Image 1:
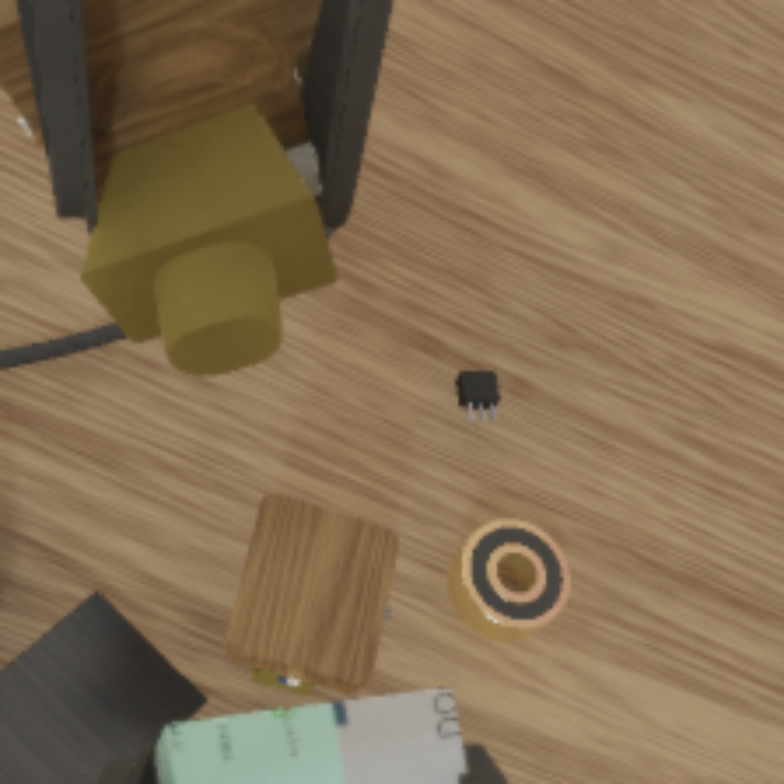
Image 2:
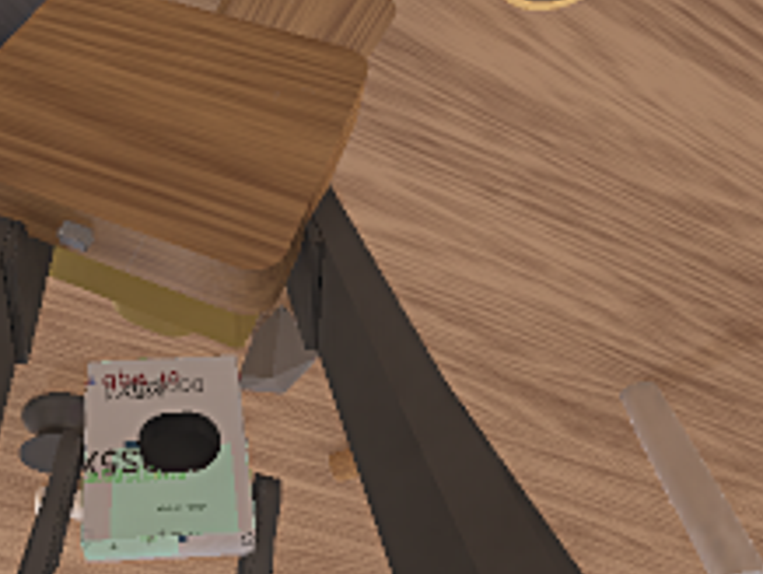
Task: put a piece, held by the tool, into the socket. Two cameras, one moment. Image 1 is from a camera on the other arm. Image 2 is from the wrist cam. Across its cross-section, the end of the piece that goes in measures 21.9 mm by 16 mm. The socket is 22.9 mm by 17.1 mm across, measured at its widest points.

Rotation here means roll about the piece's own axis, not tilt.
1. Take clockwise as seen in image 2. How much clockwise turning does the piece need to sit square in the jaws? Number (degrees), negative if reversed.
-27
